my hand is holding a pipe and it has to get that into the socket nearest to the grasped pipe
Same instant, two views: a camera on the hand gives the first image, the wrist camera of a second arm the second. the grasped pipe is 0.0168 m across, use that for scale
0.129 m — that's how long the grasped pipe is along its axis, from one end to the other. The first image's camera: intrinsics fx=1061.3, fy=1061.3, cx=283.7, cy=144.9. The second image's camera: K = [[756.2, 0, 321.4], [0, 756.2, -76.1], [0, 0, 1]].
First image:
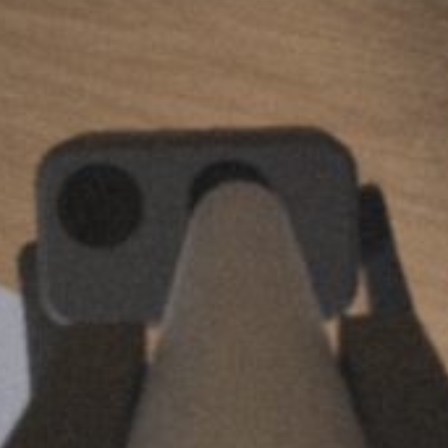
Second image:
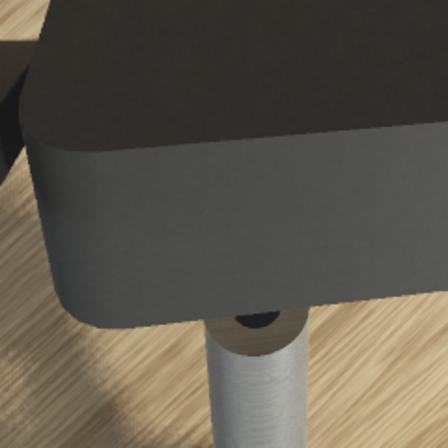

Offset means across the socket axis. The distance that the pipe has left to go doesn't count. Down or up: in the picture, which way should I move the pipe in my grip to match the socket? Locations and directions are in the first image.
up

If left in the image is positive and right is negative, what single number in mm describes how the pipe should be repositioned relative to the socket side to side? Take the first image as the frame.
+1.8 mm

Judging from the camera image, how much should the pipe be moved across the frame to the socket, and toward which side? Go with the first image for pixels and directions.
1.8 mm toward the left
